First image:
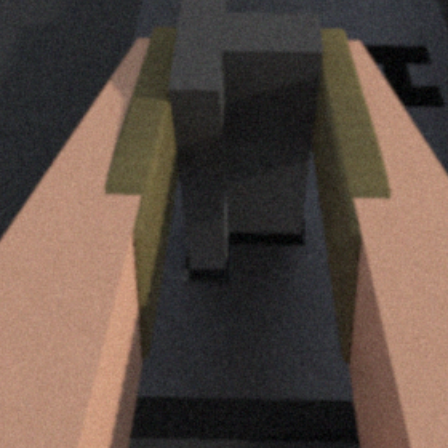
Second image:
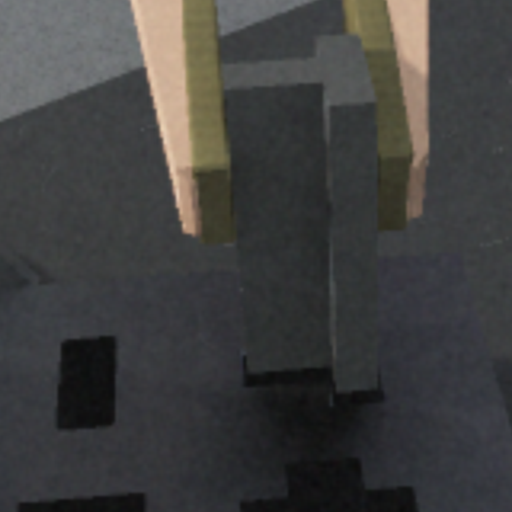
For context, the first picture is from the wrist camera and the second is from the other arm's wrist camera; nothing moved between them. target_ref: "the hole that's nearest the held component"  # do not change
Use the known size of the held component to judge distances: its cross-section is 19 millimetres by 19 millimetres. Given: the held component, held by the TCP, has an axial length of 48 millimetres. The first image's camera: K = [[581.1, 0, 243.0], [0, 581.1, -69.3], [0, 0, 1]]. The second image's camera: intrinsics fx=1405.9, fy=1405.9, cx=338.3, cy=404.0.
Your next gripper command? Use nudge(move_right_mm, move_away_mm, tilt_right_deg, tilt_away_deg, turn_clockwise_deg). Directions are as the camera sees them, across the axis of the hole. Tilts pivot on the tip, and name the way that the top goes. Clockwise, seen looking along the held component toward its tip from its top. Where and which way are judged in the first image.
nudge(0.0, -0.3, 0, 0, 0)
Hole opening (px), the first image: [246, 220]
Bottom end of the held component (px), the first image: [247, 213]
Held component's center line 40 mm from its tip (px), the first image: [248, 69]
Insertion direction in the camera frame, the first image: [0.00, 0.80, 0.60]
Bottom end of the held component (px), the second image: [308, 354]
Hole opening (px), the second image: [308, 363]
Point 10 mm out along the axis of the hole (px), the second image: [306, 311]
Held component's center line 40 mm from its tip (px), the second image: [298, 123]
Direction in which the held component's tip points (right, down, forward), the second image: [0.02, 0.75, 0.66]
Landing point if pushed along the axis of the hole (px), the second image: [308, 364]
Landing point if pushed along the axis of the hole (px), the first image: [246, 219]
